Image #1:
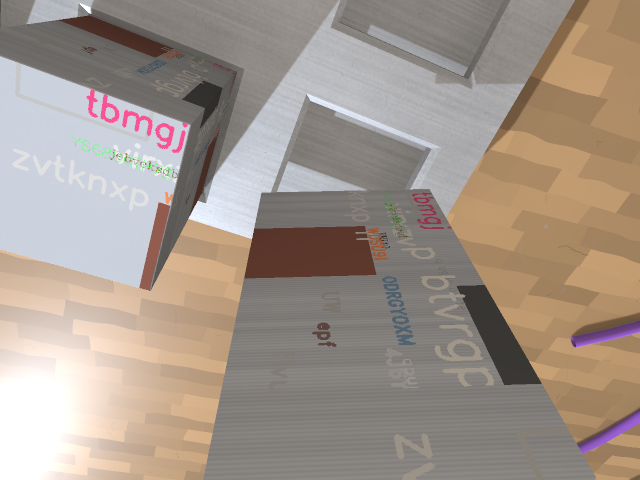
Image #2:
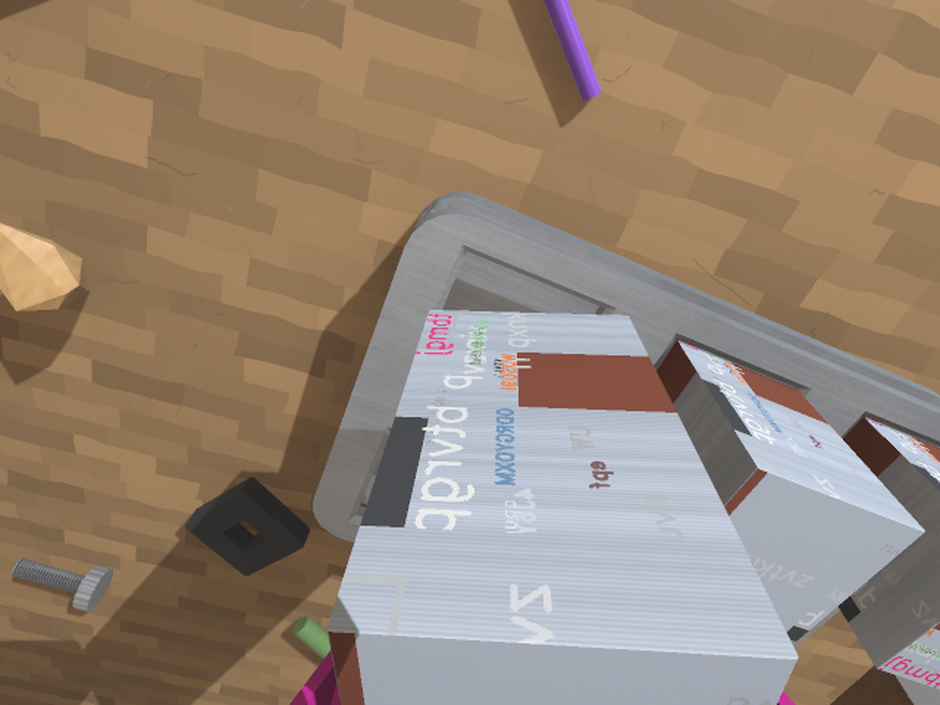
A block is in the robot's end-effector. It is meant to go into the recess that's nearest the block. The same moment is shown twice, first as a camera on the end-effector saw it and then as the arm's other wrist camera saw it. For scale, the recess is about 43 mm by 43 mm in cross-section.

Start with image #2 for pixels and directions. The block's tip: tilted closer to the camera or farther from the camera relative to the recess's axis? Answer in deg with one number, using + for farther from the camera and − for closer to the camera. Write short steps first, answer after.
If it were straight, the block would be seen about 33° from end-on
It's seen about 32° from end-on
Its tail end leans 33 - 32 = 1° closer to the camera, so its tip points farther from the camera
Answer: +1

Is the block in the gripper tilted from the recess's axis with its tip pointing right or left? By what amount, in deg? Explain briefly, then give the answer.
Tip at [522, 396]
50 mm back along its center line: [532, 576]
If it were straight, that would be at [535, 579]
The difference has a component of 3.1 px left
At about 6.74 px/mm, that's 3.1 / 6.74 = 0.5 mm
Its tail end leans asin(0.5 / 50) = 1° that way, so its tip points right
Answer: 1° right

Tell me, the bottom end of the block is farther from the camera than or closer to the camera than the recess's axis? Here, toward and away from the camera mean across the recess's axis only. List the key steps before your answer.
Image #2: tip at [522, 396], recess at [506, 345]
Image #1: tip at [344, 260], recess at [347, 185]
Let g be the gap along the axis, d the offset away from image #2's camera, and s the offset to the right in image #2
s ≈ 3.8 mm
In image #2 it looks 11.8 mm out along the axis: 0.47 g + 0.88 d - 0.02 s = 11.8
In image #1 it looks 19.9 mm out along the axis: 0.4 g - 0.91 d - 0.09 s = 19.9
Solving: g = 36.7 mm, d = -6.1 mm
Answer: closer

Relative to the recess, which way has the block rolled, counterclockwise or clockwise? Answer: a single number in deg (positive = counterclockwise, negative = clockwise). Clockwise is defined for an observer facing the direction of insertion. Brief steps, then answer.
Across its tip, its midline runs from [432, 393] to [615, 399]
Matched to the recess, that would run from [438, 363] to [604, 427]
So it's rolled about 22° counterclockwise
Answer: +22
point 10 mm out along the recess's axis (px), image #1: [349, 198]
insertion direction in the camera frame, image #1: [-0.02, -0.51, 0.86]
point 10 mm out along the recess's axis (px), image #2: [506, 362]
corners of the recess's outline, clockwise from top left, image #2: [466, 253], [606, 311], [540, 423], [414, 377]
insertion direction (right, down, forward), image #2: [0.05, -0.48, 0.88]
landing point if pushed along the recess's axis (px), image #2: [518, 326]
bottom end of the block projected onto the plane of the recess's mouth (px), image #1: [337, 202]

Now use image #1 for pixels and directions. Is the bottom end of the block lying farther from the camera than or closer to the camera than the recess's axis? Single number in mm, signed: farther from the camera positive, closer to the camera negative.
+5.8

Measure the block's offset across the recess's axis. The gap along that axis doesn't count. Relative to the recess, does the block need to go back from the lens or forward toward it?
Forward toward the lens, 5.8 mm.

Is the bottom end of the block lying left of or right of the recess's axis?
left
